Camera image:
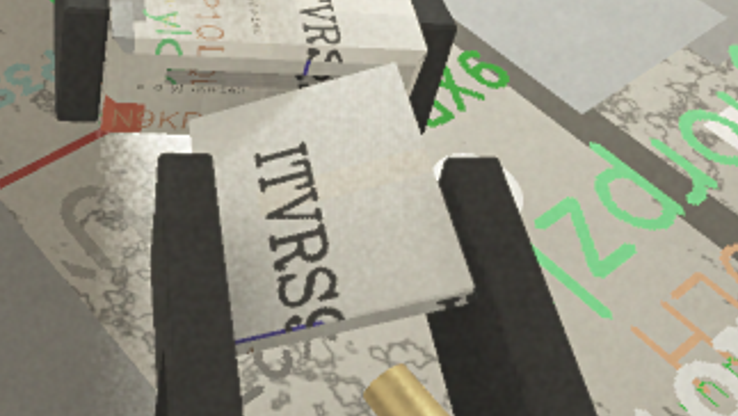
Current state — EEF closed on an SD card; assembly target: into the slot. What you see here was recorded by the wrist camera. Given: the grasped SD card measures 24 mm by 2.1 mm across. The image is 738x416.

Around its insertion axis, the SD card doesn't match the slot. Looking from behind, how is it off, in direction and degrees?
Counter-clockwise by 25.6°
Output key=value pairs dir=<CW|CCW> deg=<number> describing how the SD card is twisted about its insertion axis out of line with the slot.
dir=CCW deg=25.6
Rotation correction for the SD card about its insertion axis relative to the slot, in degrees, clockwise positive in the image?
+25.6
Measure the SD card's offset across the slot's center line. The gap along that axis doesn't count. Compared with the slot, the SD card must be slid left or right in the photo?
Left
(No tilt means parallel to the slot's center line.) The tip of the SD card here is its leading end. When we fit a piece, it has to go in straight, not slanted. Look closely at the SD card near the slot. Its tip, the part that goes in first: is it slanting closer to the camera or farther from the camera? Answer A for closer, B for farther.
B
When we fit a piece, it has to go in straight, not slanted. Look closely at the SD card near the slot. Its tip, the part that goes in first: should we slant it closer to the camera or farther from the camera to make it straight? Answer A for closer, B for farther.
A
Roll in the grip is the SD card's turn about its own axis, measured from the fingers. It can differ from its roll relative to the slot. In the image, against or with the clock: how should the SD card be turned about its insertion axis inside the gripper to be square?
with the clock
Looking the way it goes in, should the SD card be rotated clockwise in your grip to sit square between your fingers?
Yes
